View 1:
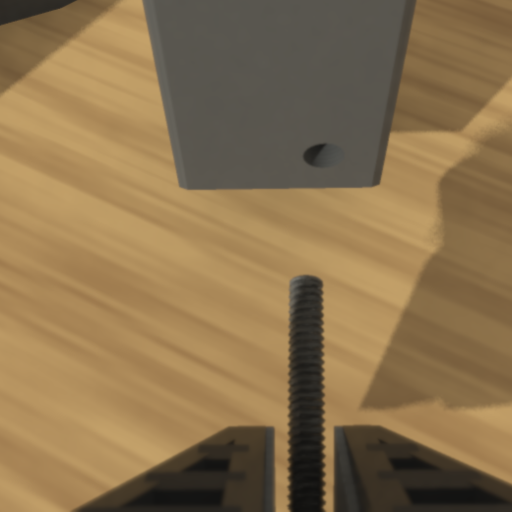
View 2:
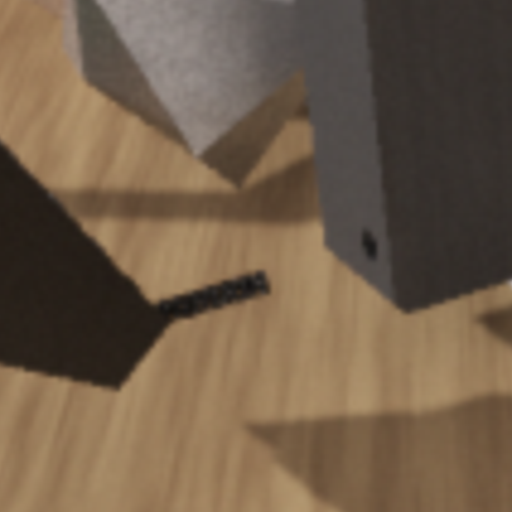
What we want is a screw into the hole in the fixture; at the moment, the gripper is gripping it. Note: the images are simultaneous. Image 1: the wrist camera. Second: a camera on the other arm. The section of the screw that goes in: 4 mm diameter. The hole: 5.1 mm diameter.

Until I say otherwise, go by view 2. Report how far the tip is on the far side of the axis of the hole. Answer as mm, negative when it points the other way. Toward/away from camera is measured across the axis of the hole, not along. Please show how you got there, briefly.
View 2: tip at (265, 281), hole at (369, 245)
View 1: tip at (306, 281), hole at (323, 155)
Let g be the gap along the axis, d the offset away from view 2's camera, and s the offset downward in view 2
s ≈ 0.6 mm
In view 2 it looks 16.0 mm out along the axis: 0.93 g + 0.37 d = 16.0
In view 1 it looks -2.7 mm across the axis (right is positive): -0.92 d + 0.4 s = -2.7
Solving: g = 15.9 mm, d = 3.2 mm
Final answer: 3.2

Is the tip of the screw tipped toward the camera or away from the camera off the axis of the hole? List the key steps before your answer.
If it were straight, the screw would be seen about 72° from end-on
It's seen about 74° from end-on
Its back end leans 74 - 72 = 2° away from the camera, so its tip points toward the camera
Final answer: Toward

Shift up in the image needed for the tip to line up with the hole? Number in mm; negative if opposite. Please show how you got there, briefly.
Tip at (265, 281), hole at (369, 245)
Gap along the axis ≈ 15.9 mm
Pushed straight in, it lands at (363, 251)
Its miss has a component of 4.0 px down in the image
Scale that way ≈ 6.83 px/mm
Offset = 4.0 / 6.83 = 0.6 mm
Final answer: 0.6
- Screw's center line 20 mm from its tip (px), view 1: (306, 458)
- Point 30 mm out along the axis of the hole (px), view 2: (180, 303)
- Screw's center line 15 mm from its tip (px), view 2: (168, 310)
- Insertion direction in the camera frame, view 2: [0.88, -0.32, 0.35]
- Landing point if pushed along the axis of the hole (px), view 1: (302, 165)

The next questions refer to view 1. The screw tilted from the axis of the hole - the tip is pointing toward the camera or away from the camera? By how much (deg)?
0°
